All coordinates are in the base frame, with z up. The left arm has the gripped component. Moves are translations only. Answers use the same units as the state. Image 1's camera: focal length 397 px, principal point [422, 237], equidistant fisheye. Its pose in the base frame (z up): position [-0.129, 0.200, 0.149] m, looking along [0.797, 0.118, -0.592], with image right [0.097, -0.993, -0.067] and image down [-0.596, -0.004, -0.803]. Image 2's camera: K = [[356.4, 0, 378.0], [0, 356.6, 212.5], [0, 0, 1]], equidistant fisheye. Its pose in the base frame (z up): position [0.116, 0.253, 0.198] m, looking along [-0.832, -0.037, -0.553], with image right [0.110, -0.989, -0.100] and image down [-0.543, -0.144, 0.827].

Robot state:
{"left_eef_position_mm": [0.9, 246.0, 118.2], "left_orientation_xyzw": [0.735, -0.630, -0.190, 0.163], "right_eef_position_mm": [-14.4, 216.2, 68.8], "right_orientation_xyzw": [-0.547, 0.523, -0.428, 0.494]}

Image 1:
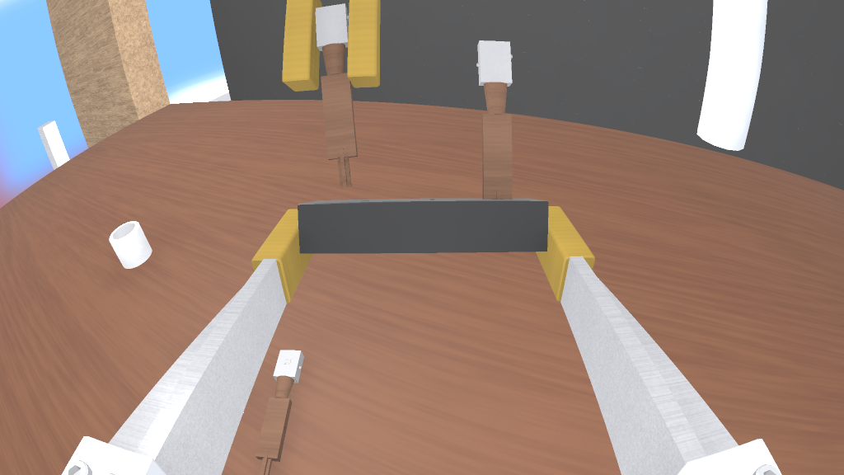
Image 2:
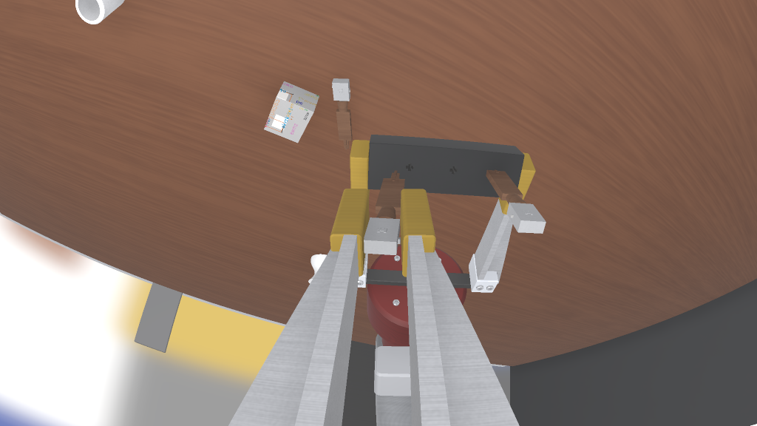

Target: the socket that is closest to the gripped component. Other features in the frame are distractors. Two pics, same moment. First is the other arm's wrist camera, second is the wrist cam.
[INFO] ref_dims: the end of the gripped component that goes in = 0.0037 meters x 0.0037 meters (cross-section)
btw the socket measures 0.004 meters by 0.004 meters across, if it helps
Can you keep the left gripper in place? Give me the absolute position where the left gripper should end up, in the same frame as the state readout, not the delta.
[0.9, 246.0, 118.2]
